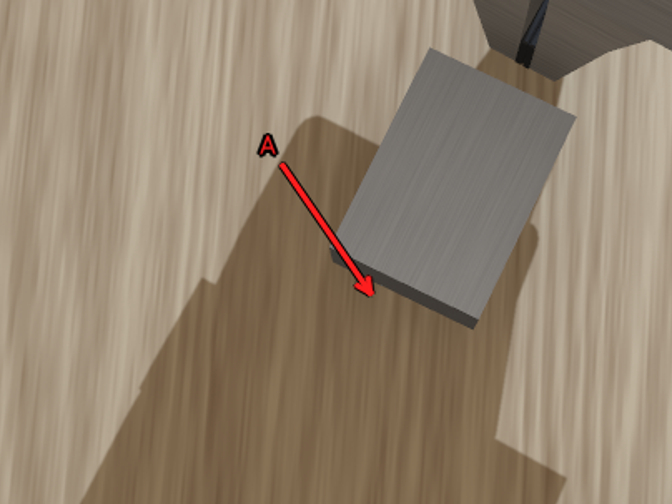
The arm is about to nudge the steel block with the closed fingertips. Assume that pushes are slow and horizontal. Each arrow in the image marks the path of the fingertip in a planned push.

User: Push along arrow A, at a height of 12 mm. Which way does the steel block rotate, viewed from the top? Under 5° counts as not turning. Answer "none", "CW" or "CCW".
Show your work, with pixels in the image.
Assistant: The push goes from [282, 165] to [370, 292].
In the image, it goes mostly down.
The center of mass is at [451, 191].
The push's line passes left of the center of mass.
Pushing down, left of the center of mass, turns it counterclockwise.
Answer: CCW
